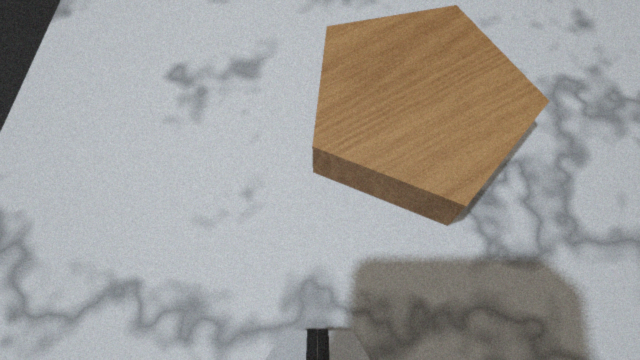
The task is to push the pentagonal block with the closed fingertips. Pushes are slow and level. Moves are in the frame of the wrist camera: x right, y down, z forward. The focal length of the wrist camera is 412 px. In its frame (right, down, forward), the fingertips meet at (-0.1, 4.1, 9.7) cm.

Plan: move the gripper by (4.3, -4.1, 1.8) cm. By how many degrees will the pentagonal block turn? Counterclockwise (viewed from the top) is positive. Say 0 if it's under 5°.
21
